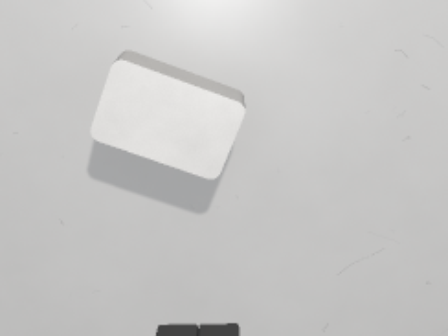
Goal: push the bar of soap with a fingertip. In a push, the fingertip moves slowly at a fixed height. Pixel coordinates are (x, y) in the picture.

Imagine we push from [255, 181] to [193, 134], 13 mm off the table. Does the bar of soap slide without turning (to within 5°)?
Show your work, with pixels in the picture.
In the picture, it goes mostly left.
The center of mass is at [169, 114].
The push's line passes through the center of mass.
Pushing left, through the center of mass, slides it with almost no turn.
Answer: Yes
